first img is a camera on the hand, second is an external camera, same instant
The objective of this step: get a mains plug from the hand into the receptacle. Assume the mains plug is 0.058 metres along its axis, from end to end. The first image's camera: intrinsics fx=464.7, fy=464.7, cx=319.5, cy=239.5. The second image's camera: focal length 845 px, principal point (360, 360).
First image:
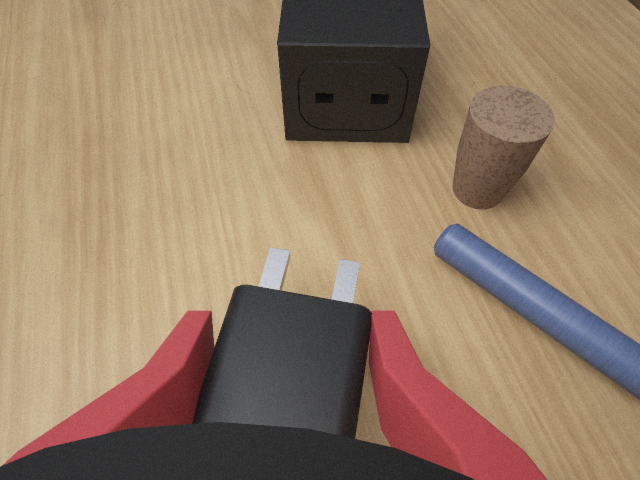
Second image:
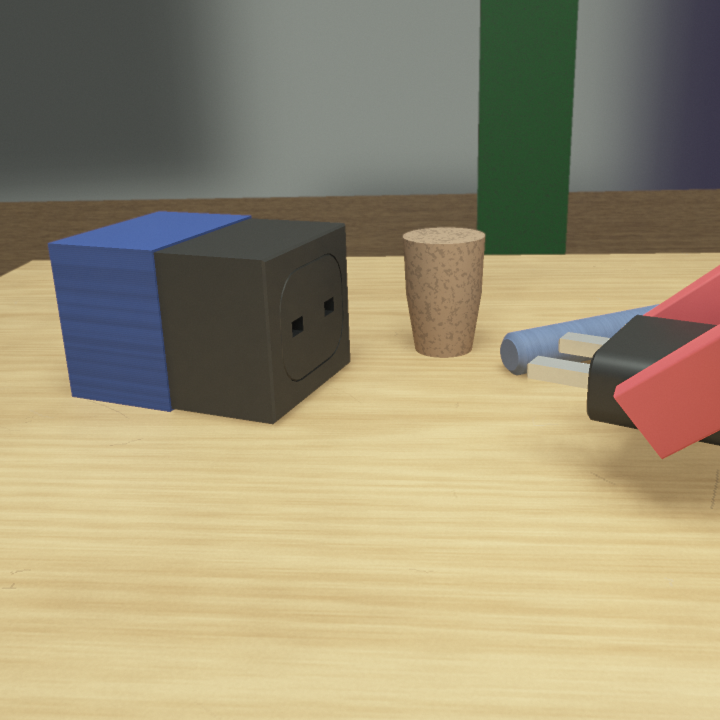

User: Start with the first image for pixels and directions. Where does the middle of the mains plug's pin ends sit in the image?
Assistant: (314, 256)
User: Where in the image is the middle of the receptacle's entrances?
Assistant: (352, 98)
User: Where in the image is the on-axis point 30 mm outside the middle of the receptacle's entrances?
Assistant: (352, 153)
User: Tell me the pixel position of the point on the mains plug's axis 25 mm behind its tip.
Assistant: (297, 330)
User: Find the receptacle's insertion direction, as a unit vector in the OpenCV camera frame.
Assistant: [0.03, -0.84, 0.55]
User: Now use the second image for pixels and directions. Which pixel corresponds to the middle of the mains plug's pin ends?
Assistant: (547, 353)
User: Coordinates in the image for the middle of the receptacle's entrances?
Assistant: (313, 316)
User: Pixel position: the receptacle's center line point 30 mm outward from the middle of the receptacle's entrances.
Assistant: (405, 325)
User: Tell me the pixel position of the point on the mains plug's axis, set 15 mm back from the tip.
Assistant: (603, 362)
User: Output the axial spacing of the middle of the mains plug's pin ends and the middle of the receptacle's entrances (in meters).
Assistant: 0.0742
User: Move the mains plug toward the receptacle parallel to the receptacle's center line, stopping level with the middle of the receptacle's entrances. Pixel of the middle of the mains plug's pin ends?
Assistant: (295, 327)
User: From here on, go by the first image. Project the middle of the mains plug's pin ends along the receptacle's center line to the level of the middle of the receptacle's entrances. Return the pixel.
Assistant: (321, 98)
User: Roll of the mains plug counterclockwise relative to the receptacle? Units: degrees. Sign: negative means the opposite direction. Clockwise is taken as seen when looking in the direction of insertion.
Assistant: 0
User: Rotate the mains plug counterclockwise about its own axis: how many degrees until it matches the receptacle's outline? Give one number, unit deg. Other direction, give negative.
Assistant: 0
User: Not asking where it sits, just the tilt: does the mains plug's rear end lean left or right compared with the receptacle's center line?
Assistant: left
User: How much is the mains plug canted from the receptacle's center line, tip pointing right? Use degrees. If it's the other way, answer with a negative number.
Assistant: 10
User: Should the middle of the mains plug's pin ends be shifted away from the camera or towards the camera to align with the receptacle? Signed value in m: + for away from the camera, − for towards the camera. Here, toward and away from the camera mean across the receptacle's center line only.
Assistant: 0.0003
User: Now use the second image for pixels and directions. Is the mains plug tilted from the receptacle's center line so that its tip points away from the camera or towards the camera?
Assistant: away
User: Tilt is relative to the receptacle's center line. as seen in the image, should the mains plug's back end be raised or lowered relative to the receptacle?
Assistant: it should be raised.
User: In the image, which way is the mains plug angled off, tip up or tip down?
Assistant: Tip up
